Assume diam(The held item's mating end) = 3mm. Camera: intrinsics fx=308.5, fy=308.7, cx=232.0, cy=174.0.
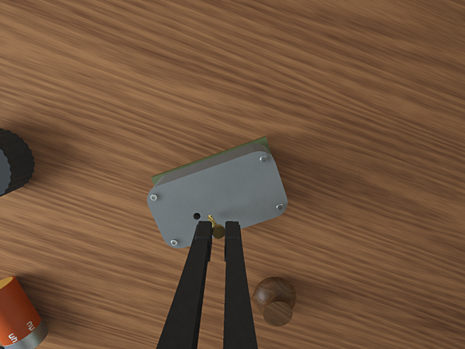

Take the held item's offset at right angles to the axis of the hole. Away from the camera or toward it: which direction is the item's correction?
Away from the camera.
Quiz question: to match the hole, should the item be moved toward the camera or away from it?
Away from it
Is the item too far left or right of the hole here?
right
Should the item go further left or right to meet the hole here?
left
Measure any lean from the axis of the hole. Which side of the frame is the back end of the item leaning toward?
Right
